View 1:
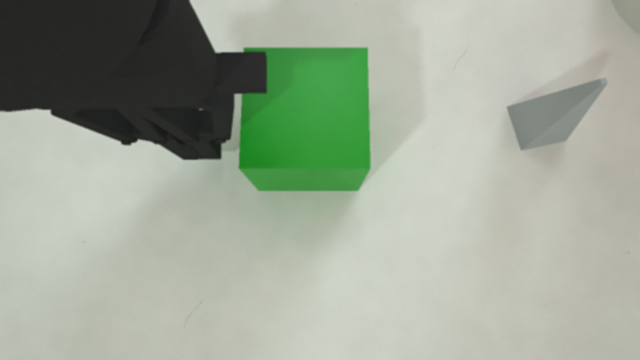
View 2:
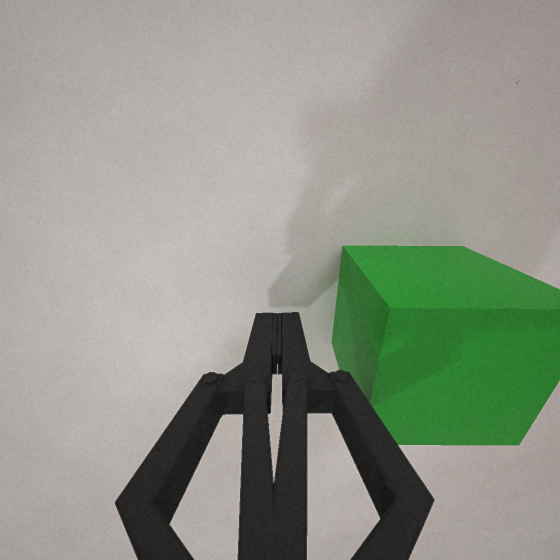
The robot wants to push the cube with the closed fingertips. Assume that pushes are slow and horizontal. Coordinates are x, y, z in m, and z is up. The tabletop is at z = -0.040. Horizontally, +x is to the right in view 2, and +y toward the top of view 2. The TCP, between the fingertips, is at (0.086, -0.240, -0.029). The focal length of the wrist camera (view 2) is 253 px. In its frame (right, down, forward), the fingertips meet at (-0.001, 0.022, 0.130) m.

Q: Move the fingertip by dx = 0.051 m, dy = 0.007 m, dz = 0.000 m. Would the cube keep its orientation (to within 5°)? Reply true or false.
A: true
